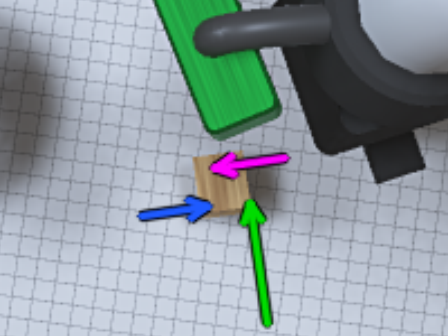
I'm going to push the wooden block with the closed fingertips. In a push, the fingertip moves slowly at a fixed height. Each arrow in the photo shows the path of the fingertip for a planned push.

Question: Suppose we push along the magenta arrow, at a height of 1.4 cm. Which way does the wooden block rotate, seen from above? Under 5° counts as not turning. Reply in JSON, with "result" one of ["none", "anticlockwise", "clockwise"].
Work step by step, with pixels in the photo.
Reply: The push goes from [285, 158] to [215, 168].
In the photo, it goes mostly left.
The center of mass is at [222, 185].
The push's line passes above the center of mass.
Pushing left, above the center of mass, turns it counterclockwise.
Answer: {"result": "anticlockwise"}
